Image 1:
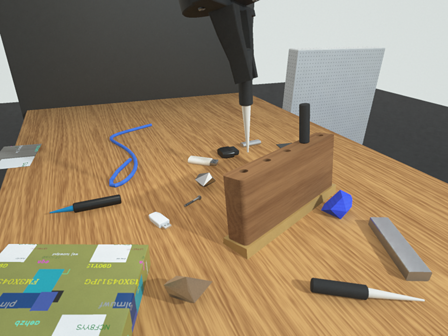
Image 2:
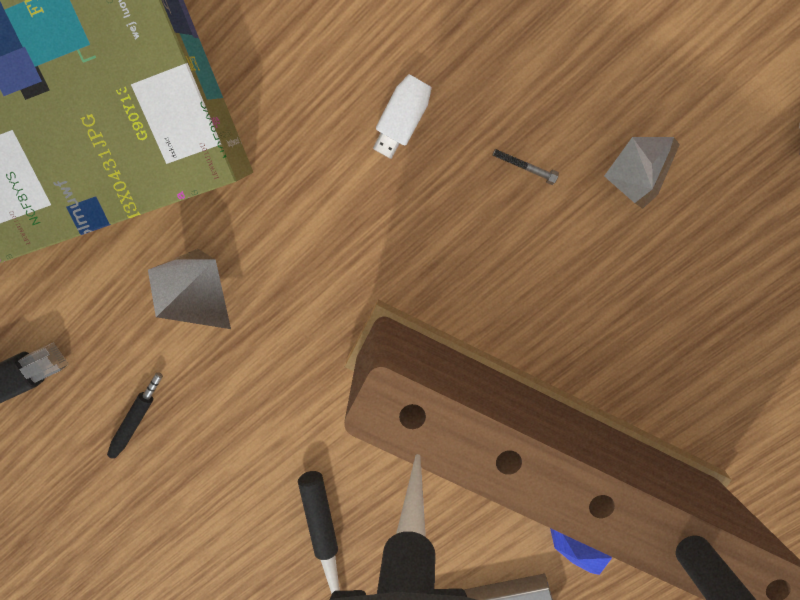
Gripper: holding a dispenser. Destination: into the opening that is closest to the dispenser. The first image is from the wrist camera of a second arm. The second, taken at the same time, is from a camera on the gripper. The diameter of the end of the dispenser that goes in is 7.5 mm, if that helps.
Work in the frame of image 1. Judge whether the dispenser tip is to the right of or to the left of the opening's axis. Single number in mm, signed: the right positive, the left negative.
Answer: 5
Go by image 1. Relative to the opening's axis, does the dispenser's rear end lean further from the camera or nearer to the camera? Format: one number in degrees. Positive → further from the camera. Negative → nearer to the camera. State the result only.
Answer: -5
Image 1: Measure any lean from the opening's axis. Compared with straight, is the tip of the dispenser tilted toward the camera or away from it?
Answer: The tip is tilted 5° away from the camera.
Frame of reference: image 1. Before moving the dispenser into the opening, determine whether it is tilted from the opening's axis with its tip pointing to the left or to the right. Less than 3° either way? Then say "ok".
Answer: ok
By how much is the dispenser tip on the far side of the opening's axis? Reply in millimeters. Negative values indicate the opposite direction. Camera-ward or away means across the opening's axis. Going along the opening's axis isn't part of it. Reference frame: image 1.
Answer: 0
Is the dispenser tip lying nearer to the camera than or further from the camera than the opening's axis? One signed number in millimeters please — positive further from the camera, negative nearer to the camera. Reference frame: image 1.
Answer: 0
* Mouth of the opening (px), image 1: (243, 171)
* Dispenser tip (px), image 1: (247, 152)
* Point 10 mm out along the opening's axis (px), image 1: (242, 160)
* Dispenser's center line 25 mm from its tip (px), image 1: (246, 124)
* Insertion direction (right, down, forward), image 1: [0.08, 0.93, 0.35]
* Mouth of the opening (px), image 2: (412, 416)
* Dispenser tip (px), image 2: (417, 456)
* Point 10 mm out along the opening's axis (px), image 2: (413, 430)
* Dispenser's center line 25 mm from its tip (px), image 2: (413, 506)
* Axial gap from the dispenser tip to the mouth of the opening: 18 mm
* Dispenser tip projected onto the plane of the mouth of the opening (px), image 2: (415, 430)
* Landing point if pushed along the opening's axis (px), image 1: (248, 170)
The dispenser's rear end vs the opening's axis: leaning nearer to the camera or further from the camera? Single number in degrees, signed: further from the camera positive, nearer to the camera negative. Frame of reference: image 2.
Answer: 2
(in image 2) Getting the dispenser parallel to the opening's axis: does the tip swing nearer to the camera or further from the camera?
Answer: Further
